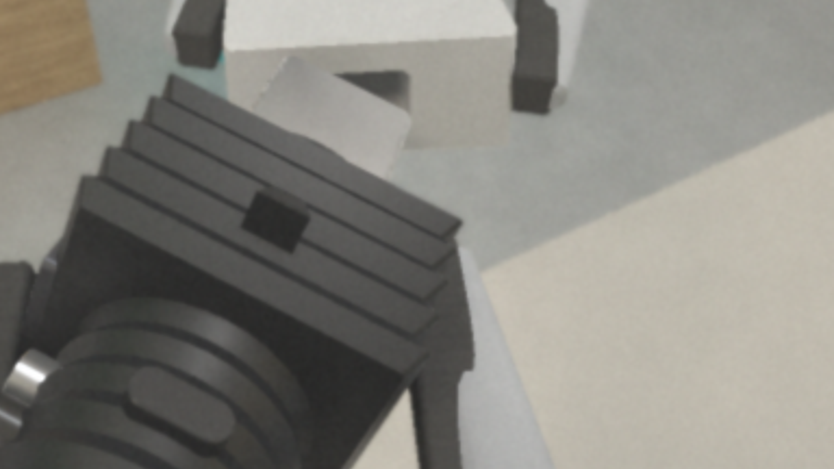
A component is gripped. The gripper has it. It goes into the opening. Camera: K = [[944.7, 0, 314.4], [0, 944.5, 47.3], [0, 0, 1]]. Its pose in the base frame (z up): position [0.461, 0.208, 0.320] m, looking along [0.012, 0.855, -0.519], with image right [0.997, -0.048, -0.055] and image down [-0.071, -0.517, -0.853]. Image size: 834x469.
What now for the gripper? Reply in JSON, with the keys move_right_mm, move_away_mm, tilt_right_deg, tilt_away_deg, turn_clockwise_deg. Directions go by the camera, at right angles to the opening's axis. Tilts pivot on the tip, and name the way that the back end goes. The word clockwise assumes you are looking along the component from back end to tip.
{"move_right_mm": -0.3, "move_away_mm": 2.8, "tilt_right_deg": 19, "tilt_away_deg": 2, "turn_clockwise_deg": -23}
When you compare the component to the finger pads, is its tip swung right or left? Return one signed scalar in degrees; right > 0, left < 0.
19.2
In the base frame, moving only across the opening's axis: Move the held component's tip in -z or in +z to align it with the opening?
-z
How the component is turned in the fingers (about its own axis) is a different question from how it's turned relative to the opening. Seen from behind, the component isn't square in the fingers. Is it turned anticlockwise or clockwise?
clockwise
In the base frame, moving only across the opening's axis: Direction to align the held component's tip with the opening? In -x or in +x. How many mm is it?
0.1 mm -x
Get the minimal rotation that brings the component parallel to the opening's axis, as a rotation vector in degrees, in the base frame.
[0, 1, 19]
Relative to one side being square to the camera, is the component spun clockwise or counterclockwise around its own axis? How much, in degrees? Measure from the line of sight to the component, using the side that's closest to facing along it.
1.0 degrees counterclockwise
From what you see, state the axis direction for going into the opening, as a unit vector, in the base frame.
[0.00, 1.00, -0.06]
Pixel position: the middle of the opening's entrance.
[339, 99]
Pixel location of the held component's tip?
[341, 102]
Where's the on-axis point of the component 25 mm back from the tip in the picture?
[281, 217]
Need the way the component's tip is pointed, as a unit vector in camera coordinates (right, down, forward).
[0.29, -0.46, 0.84]
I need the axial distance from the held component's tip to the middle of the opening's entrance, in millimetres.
5.4
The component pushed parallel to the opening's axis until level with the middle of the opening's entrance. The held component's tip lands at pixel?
[338, 82]
